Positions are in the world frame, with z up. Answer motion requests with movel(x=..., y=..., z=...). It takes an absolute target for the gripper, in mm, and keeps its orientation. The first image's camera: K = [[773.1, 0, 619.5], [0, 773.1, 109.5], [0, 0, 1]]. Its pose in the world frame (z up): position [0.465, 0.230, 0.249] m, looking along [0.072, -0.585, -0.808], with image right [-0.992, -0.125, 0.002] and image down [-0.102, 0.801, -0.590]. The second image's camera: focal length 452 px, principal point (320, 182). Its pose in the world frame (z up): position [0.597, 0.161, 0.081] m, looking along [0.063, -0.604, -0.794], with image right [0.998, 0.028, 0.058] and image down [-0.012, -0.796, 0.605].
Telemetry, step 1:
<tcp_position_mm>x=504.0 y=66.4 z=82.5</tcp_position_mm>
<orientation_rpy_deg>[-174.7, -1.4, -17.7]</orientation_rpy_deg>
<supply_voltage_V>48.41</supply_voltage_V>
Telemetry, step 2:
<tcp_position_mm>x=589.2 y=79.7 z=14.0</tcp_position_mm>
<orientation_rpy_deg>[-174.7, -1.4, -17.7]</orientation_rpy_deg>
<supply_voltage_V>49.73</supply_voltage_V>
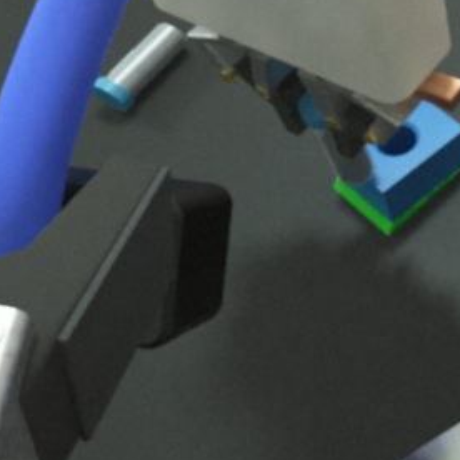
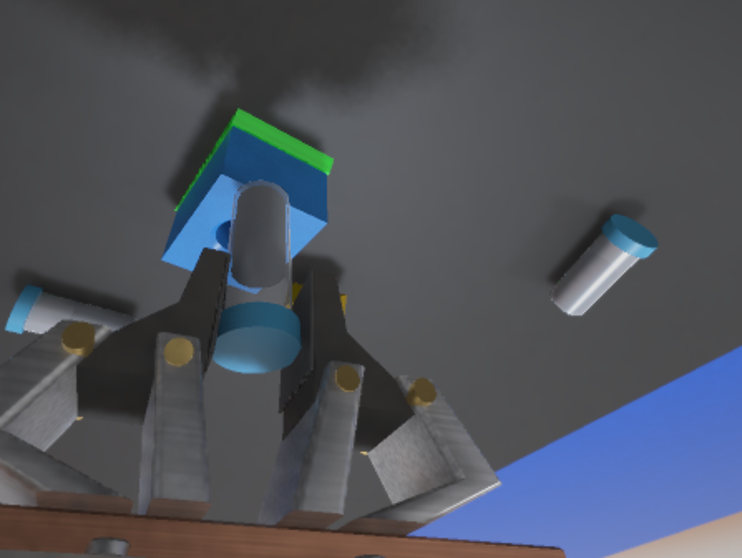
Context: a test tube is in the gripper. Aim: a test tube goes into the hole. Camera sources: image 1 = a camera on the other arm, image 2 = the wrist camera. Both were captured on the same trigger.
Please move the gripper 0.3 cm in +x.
movel(x=592.2, y=79.7, z=14.0)
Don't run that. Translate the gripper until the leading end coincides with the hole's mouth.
movel(x=581.7, y=57.4, z=7.0)
